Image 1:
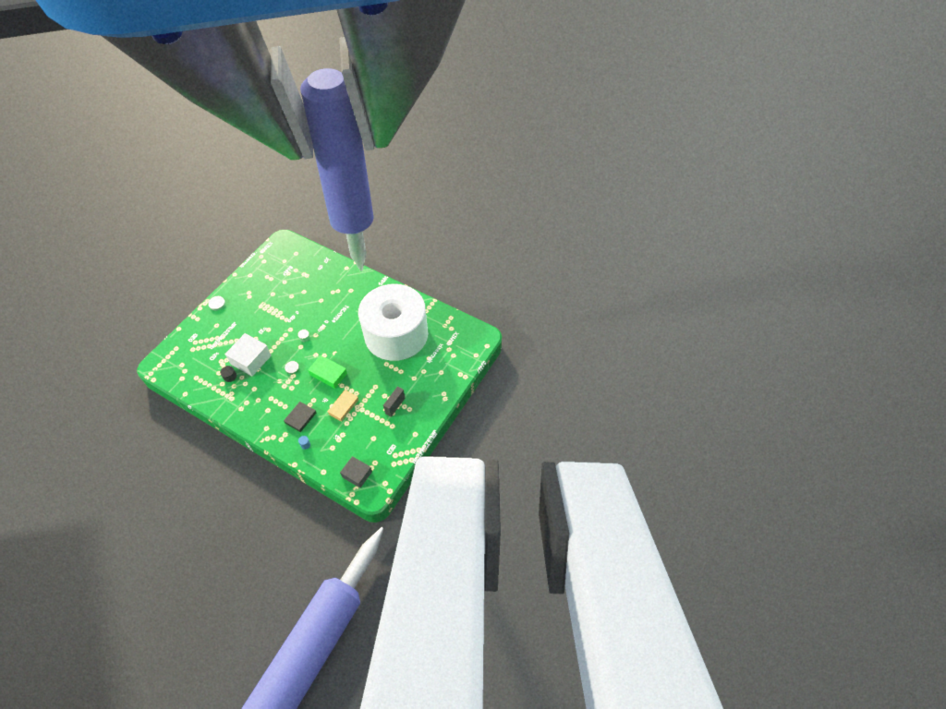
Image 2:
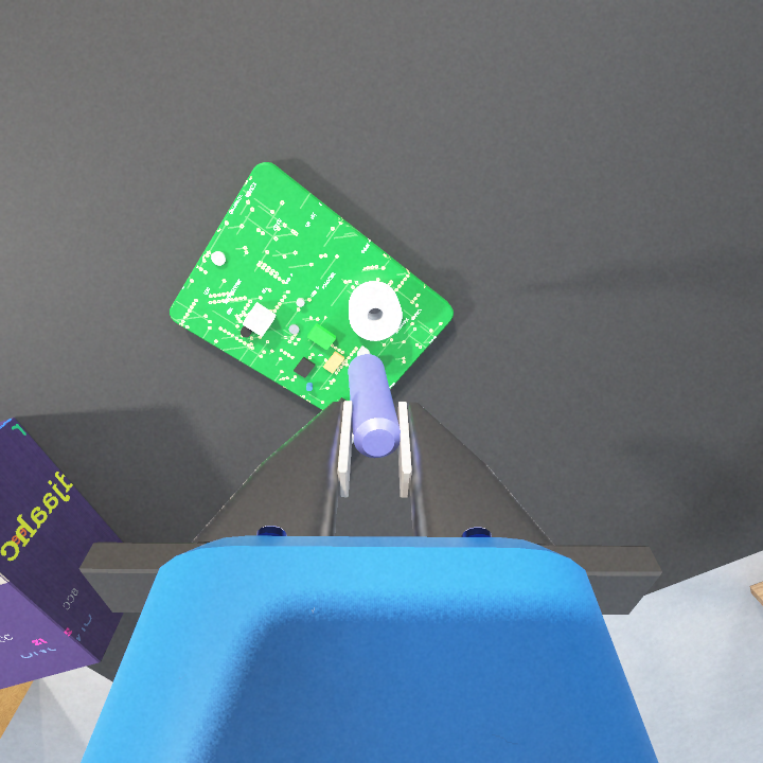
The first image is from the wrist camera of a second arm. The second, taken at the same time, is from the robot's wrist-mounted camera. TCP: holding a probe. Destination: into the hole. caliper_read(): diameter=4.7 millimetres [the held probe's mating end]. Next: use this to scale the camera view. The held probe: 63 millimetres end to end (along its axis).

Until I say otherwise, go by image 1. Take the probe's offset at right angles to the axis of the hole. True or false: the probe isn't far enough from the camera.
True
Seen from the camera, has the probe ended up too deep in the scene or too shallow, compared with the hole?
Too shallow
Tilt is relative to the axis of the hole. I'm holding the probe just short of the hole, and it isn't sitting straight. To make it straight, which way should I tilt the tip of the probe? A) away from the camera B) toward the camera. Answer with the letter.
A
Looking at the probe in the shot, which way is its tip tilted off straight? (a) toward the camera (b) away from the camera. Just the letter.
a
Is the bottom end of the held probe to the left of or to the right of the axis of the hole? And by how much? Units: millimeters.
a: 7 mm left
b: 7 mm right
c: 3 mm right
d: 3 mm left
a
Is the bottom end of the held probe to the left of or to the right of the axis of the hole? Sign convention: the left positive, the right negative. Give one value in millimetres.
7
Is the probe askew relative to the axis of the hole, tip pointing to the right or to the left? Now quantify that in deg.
Left, 2°
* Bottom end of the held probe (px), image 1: (361, 270)
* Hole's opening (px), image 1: (391, 309)
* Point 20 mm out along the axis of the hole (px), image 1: (384, 270)
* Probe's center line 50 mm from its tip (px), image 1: (334, 128)
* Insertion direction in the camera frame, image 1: [0.01, 0.55, 0.83]
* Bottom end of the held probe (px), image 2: (362, 346)
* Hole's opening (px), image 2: (375, 316)
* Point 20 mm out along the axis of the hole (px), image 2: (379, 335)
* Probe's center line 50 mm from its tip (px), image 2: (373, 415)
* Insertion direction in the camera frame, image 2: [-0.08, -0.48, 0.88]
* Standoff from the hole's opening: 24 mm
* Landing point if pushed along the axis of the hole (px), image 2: (360, 323)
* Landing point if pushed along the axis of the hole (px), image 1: (372, 318)
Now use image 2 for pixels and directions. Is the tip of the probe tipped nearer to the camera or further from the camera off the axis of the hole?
Further
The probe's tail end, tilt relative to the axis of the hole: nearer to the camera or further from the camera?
Nearer
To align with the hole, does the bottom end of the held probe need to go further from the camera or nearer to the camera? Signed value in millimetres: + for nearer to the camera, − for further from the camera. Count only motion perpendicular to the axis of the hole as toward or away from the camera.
2
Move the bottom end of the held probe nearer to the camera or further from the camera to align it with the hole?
Nearer
